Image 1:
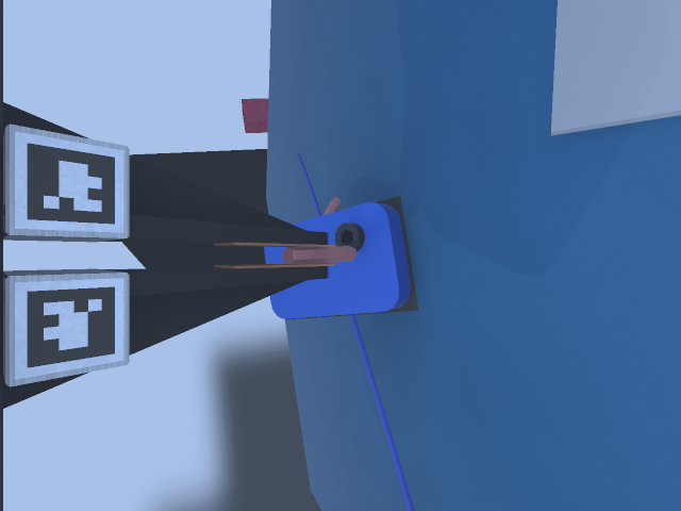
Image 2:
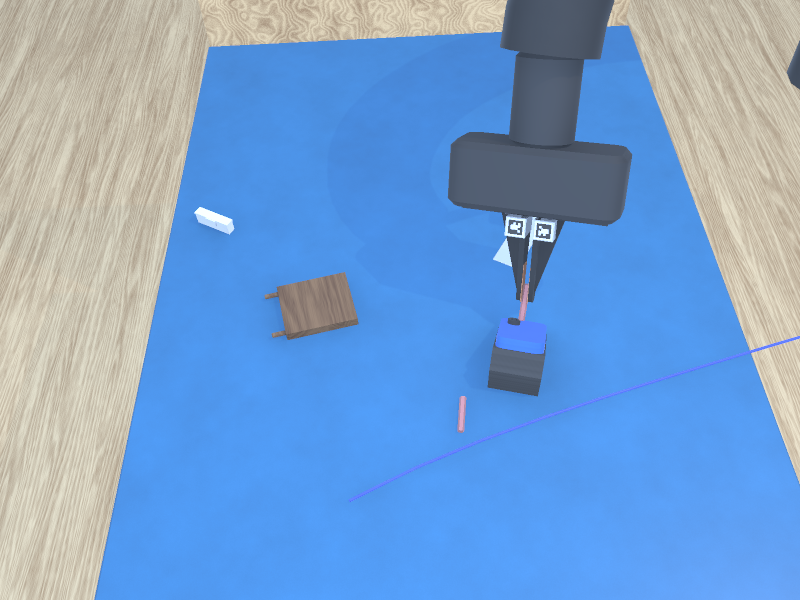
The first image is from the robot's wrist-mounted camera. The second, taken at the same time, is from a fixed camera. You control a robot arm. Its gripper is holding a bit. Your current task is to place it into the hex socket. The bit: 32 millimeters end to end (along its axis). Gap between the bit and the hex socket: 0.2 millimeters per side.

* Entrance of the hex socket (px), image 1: [346, 237]
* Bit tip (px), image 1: [351, 253]
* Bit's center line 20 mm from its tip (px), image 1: [315, 255]
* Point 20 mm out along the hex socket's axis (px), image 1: [310, 237]
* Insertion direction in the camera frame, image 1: [0.60, -0.03, 0.80]
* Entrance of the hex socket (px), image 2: [514, 319]
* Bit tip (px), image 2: [521, 320]
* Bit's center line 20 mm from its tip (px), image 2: [524, 297]
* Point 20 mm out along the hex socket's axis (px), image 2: [517, 297]
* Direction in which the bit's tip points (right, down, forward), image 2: [-0.11, 0.96, 0.25]
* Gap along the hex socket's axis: 0.2 mm
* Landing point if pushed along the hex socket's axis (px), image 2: [521, 320]
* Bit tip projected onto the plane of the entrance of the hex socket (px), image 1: [351, 253]
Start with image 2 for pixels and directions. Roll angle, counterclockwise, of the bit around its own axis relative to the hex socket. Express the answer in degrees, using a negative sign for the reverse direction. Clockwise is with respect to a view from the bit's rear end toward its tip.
0
